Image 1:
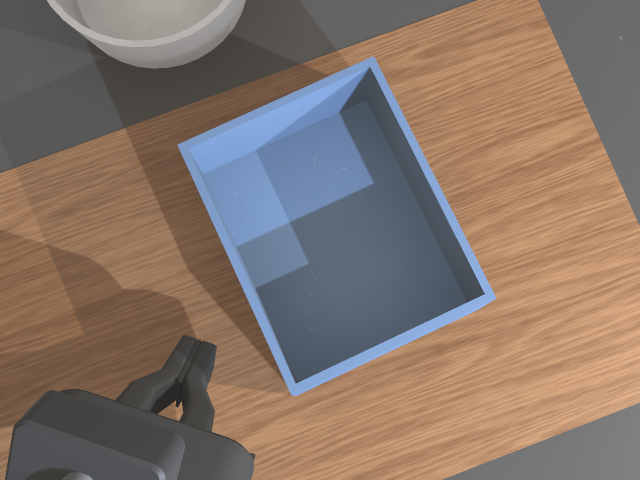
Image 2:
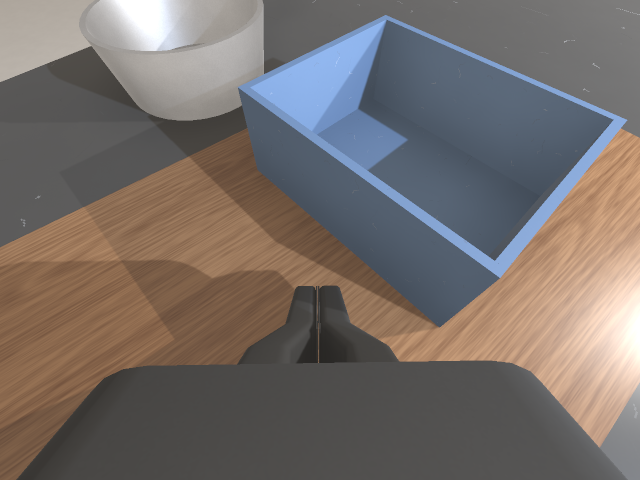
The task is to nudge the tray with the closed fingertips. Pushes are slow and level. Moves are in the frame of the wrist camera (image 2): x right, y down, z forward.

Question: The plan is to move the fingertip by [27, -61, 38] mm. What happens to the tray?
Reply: It slides, and turns clockwise by about 5° (seen from above).

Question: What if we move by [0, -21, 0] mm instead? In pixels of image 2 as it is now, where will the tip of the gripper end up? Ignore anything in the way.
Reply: [317, 257]
